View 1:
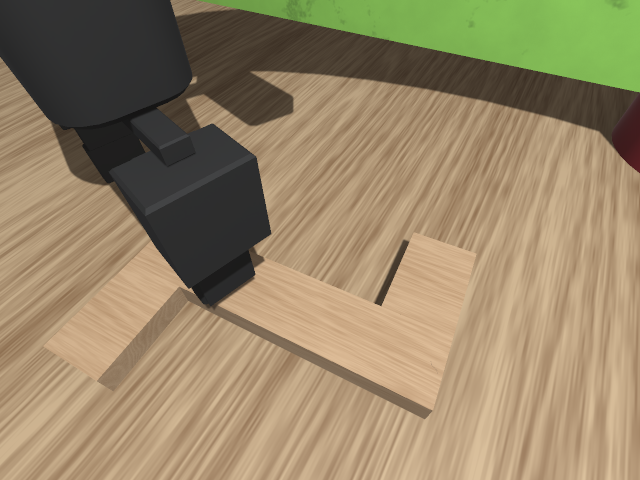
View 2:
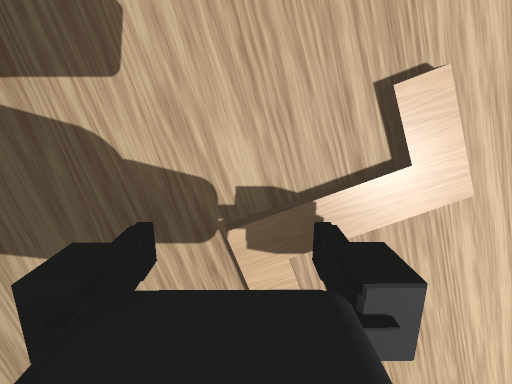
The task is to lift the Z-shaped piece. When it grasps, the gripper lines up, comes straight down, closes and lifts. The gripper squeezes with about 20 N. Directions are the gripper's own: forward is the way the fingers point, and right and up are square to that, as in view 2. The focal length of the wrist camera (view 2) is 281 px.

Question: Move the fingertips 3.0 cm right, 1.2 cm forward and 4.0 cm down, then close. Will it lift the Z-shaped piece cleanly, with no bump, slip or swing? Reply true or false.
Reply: true

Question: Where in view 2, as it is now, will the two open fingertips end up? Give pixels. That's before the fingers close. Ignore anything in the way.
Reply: (214, 291) and (351, 291)
